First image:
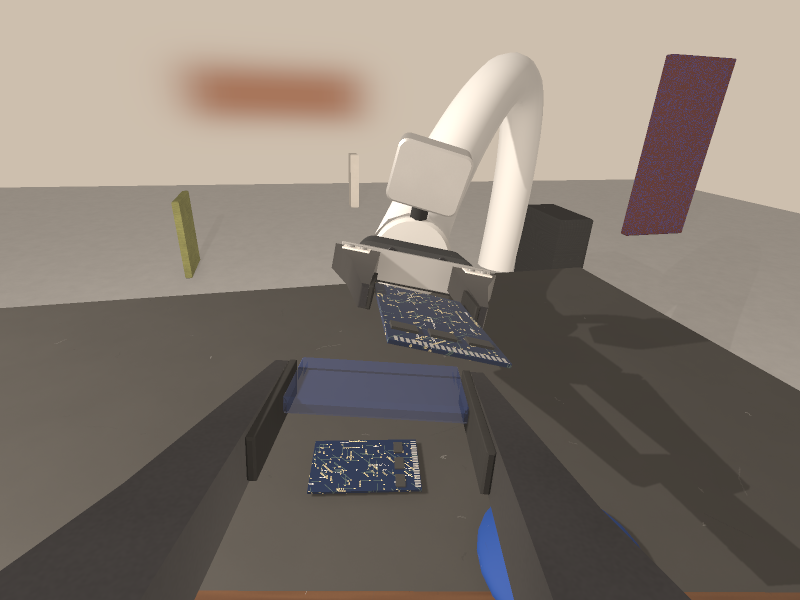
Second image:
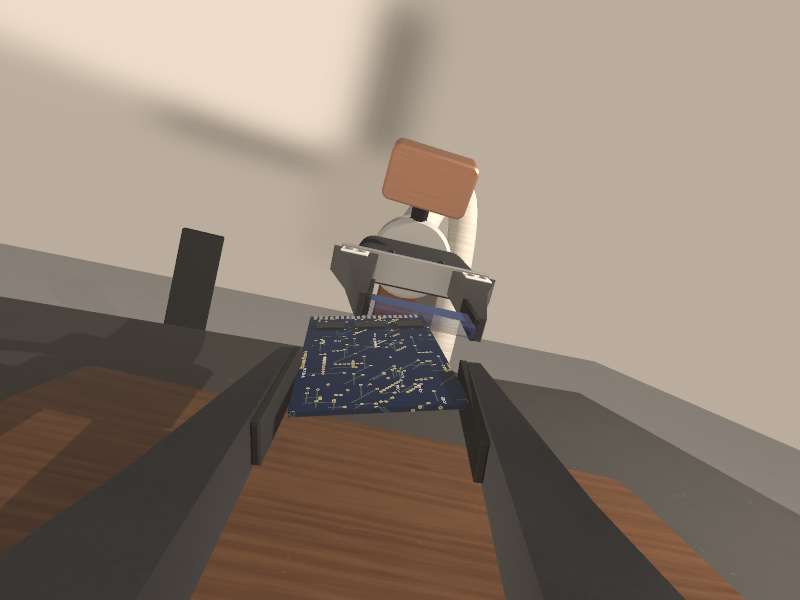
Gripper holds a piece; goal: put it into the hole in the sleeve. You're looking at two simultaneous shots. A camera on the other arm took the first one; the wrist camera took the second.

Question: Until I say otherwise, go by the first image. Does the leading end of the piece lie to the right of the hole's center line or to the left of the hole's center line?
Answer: Right
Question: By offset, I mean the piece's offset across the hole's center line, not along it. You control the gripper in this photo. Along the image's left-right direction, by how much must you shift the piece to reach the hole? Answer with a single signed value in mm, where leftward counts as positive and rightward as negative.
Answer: +22.4 mm
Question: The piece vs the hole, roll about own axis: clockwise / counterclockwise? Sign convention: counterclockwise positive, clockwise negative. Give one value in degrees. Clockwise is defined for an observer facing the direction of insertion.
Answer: 12
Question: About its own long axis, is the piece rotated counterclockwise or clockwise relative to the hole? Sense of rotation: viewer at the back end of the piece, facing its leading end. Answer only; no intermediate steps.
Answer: Counterclockwise
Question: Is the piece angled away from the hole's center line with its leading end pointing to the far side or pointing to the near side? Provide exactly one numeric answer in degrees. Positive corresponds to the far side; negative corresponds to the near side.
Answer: 1
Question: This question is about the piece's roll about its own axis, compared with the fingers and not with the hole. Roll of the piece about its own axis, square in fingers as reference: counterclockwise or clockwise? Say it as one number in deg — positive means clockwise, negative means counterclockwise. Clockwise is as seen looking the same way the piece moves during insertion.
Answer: -4
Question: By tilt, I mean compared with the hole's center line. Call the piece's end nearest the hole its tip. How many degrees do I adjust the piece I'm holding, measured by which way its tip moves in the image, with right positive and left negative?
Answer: -7°
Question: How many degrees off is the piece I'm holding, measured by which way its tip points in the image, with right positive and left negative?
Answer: 7°
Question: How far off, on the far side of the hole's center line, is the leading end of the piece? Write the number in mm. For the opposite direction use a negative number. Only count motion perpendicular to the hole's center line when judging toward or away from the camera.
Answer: 2.6
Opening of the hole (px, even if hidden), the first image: [380, 368]
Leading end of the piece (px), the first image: [451, 354]
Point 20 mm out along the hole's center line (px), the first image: [382, 341]
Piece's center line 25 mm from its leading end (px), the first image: [436, 326]
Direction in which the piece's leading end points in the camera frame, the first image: [0.12, 0.30, -0.95]
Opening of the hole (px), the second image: [421, 323]
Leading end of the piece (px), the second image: [367, 317]
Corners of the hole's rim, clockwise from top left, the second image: [371, 310], [472, 331], [471, 336], [370, 314]
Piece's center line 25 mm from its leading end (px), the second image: [370, 340]
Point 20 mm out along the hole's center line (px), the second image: [424, 339]
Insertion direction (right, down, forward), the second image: [0.00, -0.24, 0.97]
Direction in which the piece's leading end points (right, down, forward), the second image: [-0.12, -0.27, 0.95]
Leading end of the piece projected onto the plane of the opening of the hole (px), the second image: [368, 309]
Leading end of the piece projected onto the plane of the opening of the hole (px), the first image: [455, 370]
